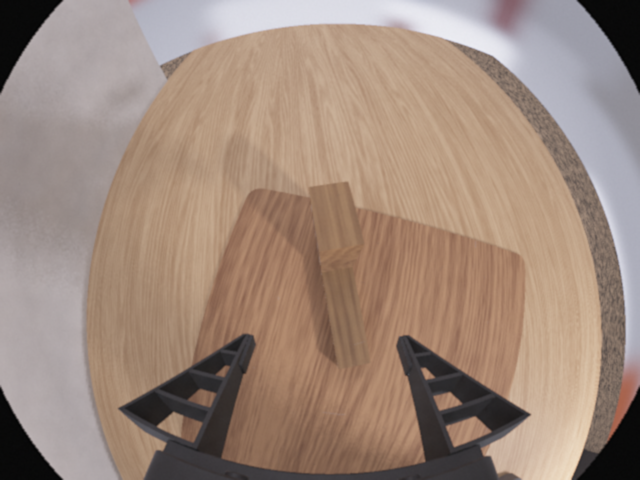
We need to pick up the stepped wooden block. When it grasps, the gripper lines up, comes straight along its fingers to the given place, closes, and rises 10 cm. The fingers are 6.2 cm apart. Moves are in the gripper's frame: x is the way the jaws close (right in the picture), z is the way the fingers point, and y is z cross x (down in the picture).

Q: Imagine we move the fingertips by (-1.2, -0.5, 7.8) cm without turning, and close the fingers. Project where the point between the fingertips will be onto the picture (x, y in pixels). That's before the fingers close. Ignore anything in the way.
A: (310, 256)

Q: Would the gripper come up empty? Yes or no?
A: Yes

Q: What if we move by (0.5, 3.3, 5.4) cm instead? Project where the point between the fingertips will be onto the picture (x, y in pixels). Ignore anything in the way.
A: (332, 319)
